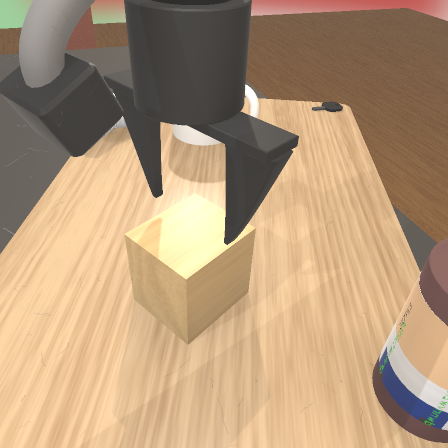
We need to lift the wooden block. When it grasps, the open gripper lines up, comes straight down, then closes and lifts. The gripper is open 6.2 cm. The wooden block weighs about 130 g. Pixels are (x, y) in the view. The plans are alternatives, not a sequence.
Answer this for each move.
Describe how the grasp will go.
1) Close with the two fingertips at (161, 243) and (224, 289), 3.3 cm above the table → It's held firmly, and lifts cleanly.
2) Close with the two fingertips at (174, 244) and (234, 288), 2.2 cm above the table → It's held firmly, and lifts cleanly.
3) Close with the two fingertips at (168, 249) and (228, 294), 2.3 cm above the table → It's held firmly, and lifts cleanly.
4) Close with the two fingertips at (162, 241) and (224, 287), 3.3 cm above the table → It's held firmly, and lifts cleanly.
